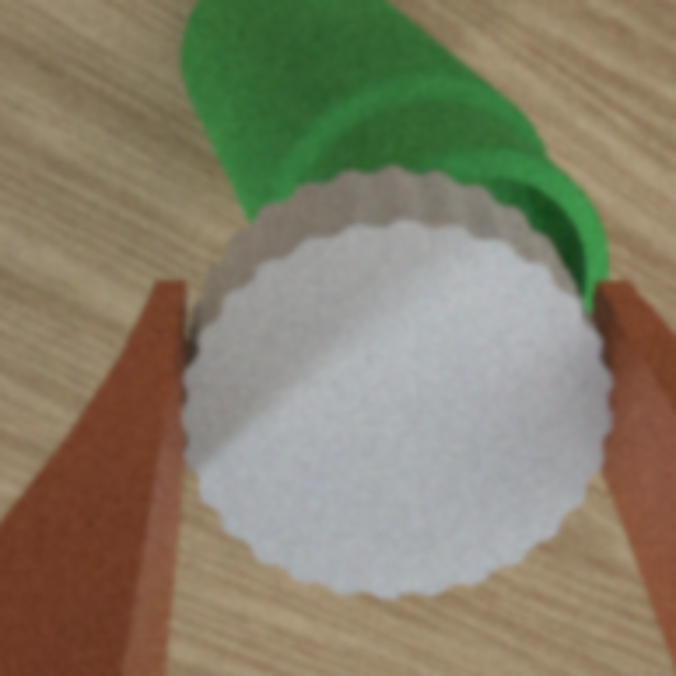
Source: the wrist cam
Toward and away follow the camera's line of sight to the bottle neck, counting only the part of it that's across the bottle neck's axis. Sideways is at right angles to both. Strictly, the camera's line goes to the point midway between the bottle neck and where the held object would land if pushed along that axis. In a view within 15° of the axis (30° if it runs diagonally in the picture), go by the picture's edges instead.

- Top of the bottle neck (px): (471,291)
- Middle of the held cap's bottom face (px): (384,351)
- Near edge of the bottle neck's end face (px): (400,184)
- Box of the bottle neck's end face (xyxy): [333, 156, 605, 418]
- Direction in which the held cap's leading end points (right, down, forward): [0.00, -0.33, 0.94]
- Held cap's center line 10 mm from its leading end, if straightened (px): (414,401)
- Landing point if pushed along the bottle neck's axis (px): (351,295)
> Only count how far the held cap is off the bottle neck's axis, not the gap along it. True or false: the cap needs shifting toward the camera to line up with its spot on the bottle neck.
False
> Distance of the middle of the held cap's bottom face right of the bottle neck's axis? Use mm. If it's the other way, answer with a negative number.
-11
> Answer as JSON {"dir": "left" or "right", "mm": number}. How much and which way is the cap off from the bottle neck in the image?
{"dir": "left", "mm": 11}
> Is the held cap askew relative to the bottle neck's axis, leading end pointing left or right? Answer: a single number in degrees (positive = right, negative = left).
10
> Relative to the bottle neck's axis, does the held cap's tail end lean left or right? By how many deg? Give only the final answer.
10° left
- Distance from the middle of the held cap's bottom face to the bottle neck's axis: 14 mm
